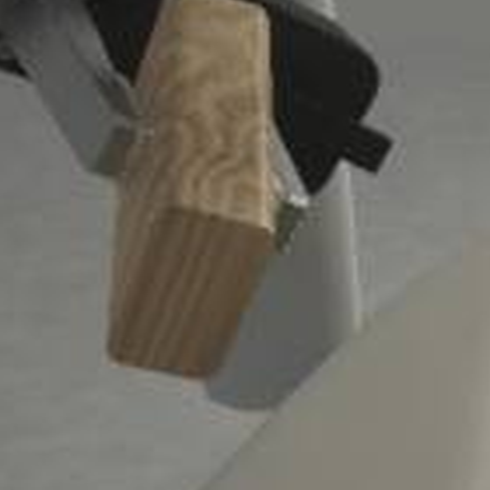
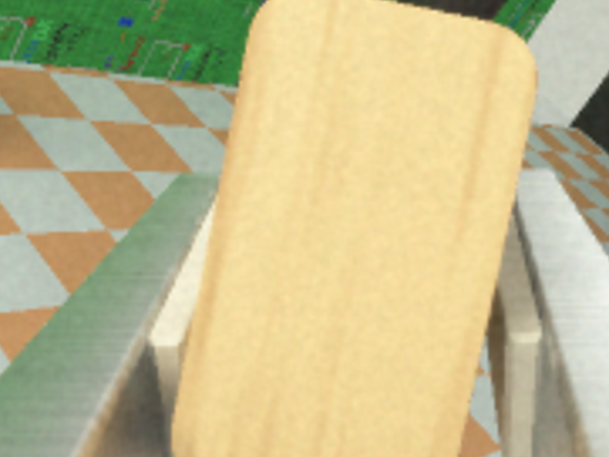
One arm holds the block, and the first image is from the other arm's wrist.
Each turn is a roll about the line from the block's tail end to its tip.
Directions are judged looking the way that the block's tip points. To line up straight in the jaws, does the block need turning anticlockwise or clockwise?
Anticlockwise
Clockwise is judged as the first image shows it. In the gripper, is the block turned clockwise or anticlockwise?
Anticlockwise
